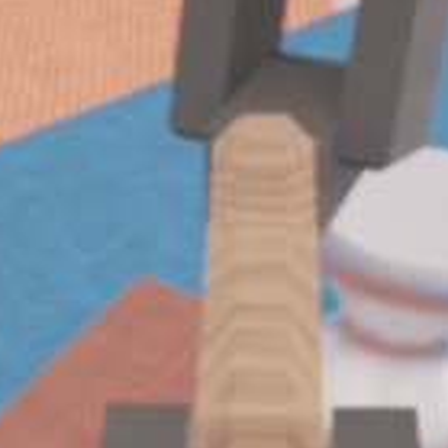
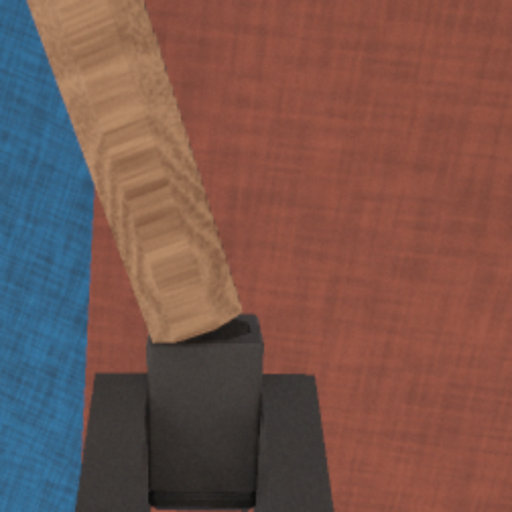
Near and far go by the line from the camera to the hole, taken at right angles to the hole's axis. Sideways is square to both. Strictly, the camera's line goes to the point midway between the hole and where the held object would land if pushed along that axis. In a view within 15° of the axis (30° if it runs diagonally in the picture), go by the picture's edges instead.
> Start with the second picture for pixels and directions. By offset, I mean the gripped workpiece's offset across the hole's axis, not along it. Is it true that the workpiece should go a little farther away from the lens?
Yes
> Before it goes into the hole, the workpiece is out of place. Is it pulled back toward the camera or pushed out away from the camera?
Pulled back
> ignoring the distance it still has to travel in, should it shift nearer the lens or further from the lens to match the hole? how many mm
further from the lens, 5.7 mm
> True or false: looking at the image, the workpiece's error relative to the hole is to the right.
False
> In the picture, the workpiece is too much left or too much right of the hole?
Too much left
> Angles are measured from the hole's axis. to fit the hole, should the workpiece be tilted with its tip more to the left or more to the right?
left
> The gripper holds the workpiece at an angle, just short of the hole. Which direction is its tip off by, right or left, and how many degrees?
Right, 19.4 degrees
